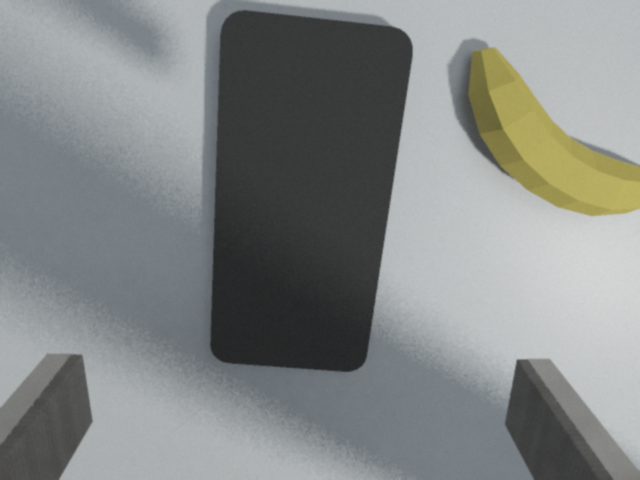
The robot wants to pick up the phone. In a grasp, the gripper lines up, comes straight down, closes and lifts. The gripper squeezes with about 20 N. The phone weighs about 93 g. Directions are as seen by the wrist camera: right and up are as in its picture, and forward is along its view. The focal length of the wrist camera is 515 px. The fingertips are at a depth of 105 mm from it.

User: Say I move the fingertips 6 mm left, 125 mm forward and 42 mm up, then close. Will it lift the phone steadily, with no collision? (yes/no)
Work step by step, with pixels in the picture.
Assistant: Open fingertips: [202, 212] and [394, 216]
Their height above the table: 7 mm
Way in: clear.
The fingers overlap it by 3 mm from their tips.
Width at the pads: 77 mm
Once gripped, the pads press on it head-on.
Weight: about 93 g
Center of mass: [302, 210], 1 mm horizontally from the middle of where it's gripped
The pads can hold that.
Answer: yes

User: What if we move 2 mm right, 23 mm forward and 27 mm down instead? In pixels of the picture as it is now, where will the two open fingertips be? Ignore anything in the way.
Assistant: [139, 471] and [483, 473]

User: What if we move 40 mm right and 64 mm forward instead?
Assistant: [299, 331] and [559, 334]

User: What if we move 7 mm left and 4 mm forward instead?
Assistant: [64, 382] and [470, 386]
